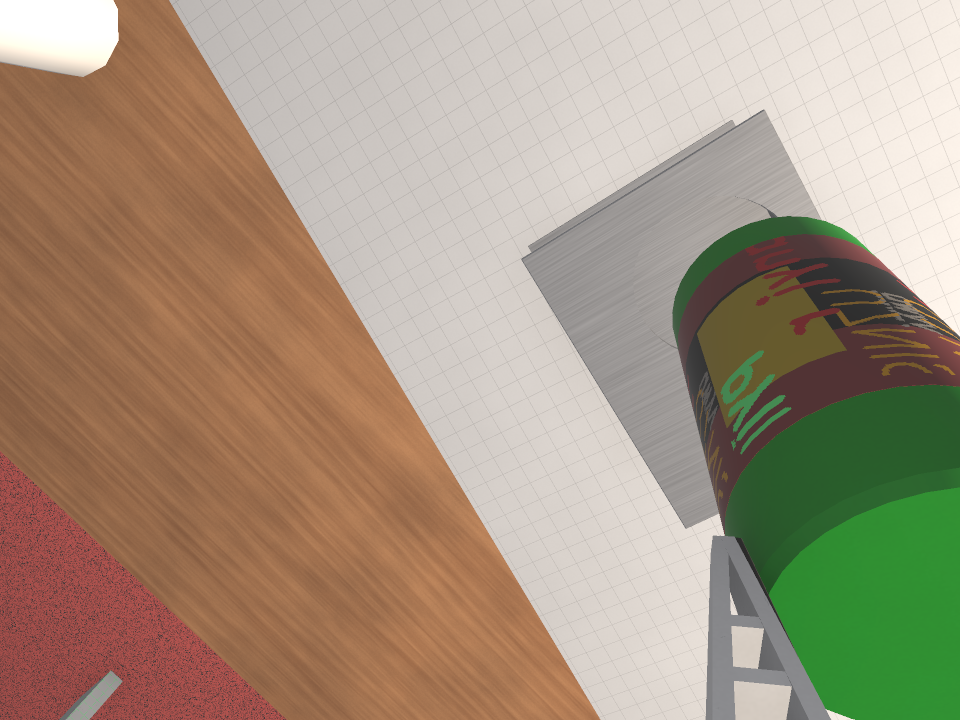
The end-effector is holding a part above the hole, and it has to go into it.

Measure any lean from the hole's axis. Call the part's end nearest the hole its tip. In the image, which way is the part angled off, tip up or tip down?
Tip up

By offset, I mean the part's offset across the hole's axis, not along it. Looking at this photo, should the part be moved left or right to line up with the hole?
It should be moved left.

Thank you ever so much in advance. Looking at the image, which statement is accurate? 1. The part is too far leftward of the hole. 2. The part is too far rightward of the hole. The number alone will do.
2

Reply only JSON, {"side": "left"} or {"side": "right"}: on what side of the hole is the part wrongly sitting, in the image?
{"side": "right"}

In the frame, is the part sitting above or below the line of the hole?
Below
